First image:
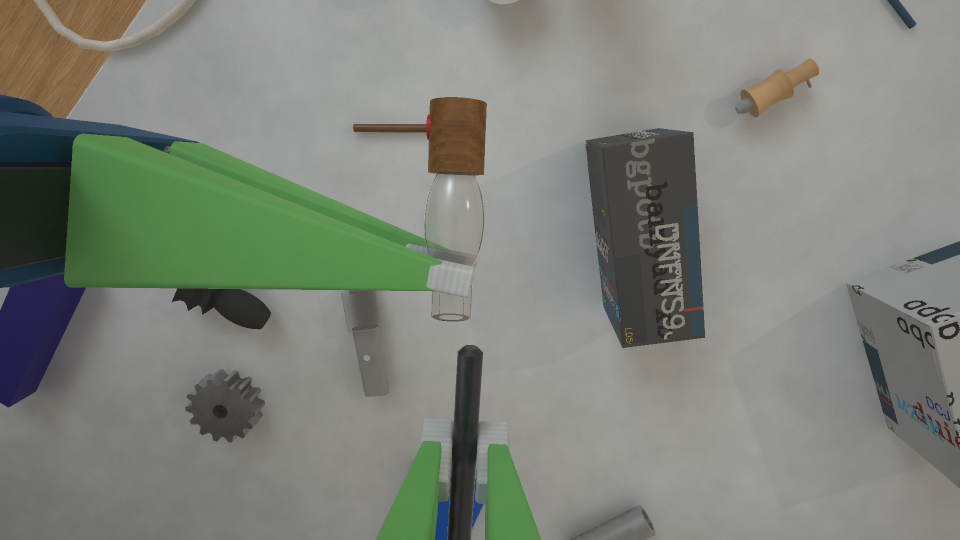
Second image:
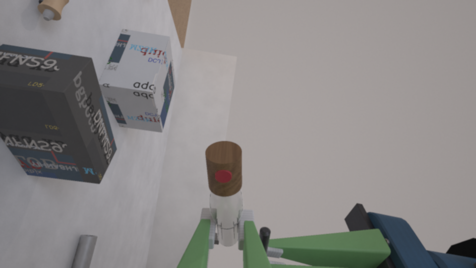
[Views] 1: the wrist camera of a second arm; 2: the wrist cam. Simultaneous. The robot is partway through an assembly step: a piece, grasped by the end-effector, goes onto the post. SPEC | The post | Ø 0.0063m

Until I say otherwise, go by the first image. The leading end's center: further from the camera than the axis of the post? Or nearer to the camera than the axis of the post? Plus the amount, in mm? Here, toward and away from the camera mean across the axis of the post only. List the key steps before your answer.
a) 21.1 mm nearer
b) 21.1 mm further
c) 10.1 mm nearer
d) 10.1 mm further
The first image: leading end at [451, 317], post at [470, 347]
The second image: leading end at [228, 237], post at [265, 229]
Let g be the gap along the axis, d the offset away from the first image's camera, and s the offset to the right in the first image
s ≈ -5.5 mm
In the first image it looks 7.9 mm out along the axis: 0.95 g + 0.32 d + 0.01 s = 7.9
In the second image it looks -18.8 mm across the axis (right is positive): -0.96 d - 0.27 s = -18.8
Solving: g = 1.3 mm, d = 21.1 mm
Answer: b
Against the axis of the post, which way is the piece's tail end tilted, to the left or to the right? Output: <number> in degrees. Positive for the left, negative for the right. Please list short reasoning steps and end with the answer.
Leading end at [451, 317]
50 mm back along its center line: [457, 134]
If it were straight, that would be at [460, 133]
The difference has a component of 3.7 px to the left
At about 3.77 px/mm, that's 3.7 / 3.77 = 1.0 mm
Its tail end leans asin(1.0 / 50) = 1° that way, so its leading end points to the right
Answer: 1
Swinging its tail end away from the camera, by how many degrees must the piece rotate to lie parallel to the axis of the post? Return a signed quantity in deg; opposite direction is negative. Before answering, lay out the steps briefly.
If it were straight, the piece would be seen about 74° from end-on
It's seen about 78° from end-on
Its tail end leans 78 - 74 = 4° further from the camera, so its leading end points nearer to the camera
Answer: -4
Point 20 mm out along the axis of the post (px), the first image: [475, 266]
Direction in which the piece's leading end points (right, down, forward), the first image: [-0.04, 0.99, 0.12]
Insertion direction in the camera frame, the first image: [-0.06, 0.98, 0.19]
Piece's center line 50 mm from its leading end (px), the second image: [224, 166]
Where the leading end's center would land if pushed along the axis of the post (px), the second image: [228, 238]
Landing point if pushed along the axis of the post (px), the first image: [450, 321]
